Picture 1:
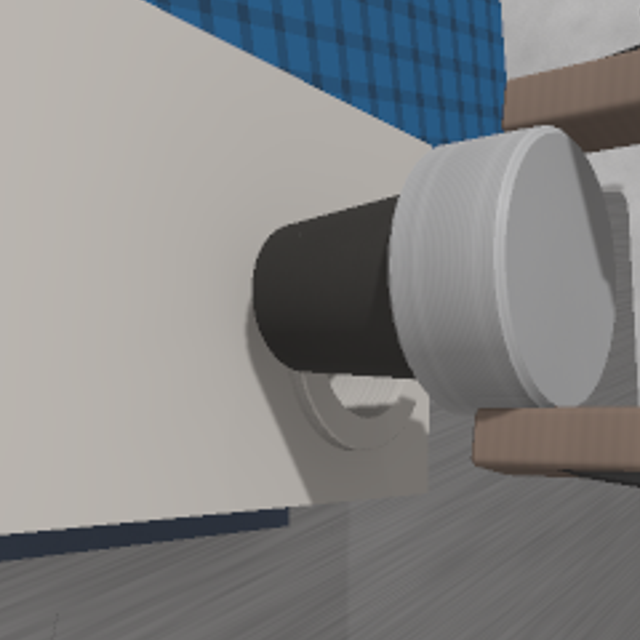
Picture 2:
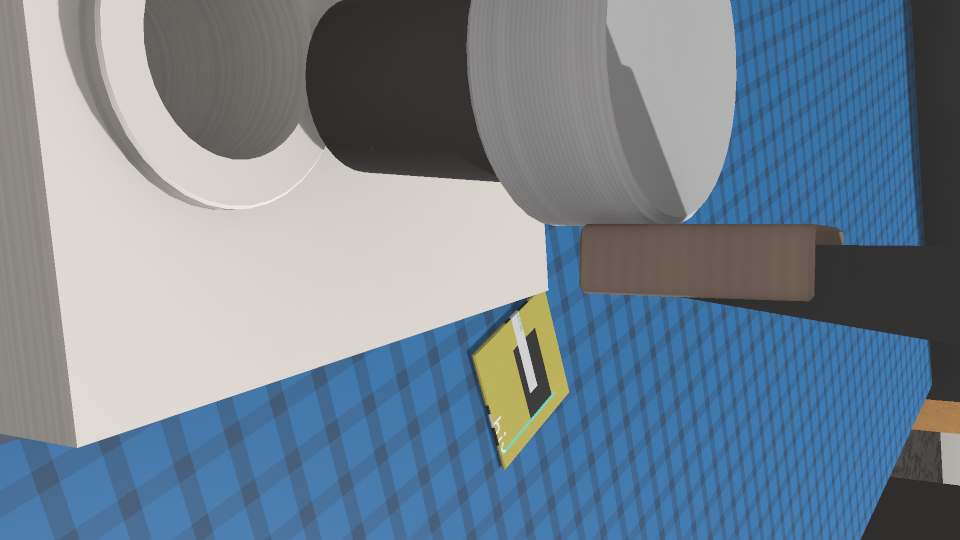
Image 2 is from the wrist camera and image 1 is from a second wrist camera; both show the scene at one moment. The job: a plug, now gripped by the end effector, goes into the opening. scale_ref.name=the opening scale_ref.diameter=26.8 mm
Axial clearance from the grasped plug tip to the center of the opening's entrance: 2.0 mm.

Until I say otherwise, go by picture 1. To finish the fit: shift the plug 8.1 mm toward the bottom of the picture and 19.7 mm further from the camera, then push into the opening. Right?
Yes. It's already straight, so go ahead.
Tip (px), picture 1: (302,298)
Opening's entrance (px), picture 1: (368,342)
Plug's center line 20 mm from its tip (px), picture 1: (408,288)
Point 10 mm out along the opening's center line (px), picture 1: (415,340)
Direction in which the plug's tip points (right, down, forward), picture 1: [-0.83, -0.02, 0.56]
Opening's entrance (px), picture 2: (236,45)
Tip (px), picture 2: (365,85)
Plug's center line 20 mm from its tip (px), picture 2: (490,74)
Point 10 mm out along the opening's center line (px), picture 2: (298,37)
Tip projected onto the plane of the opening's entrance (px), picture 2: (353,87)
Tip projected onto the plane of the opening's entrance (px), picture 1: (292,299)
